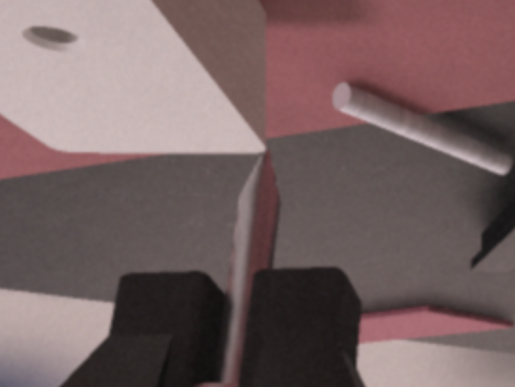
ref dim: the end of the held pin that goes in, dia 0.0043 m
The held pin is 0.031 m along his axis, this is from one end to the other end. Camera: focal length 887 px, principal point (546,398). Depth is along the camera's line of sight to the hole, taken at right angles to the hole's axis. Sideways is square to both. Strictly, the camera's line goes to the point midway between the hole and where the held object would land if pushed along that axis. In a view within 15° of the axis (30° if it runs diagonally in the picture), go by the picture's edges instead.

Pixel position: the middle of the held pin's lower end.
(267,150)

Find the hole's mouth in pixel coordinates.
(54,39)

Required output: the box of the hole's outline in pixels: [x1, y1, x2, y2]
[29, 29, 78, 49]

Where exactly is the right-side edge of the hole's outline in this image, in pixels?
(78,43)

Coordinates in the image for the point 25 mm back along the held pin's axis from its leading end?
(239,356)

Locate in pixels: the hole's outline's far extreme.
(56,48)

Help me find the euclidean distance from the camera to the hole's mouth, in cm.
11.7 cm

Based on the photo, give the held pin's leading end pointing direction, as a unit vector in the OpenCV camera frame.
[0.00, -0.93, 0.36]

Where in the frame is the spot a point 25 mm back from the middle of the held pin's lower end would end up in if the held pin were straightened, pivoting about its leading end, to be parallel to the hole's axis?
(266,374)

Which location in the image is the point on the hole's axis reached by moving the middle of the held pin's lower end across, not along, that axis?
(52,143)

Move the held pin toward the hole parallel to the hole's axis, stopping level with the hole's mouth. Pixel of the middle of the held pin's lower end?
(267,49)

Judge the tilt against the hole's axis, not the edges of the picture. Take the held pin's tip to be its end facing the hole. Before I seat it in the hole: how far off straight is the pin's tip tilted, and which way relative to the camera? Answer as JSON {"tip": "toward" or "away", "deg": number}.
{"tip": "away", "deg": 16}

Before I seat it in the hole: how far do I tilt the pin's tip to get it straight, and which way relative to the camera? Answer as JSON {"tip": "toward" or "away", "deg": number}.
{"tip": "toward", "deg": 16}

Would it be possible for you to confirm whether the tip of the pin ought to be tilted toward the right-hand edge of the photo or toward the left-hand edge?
It ought to be tilted toward the left-hand edge.
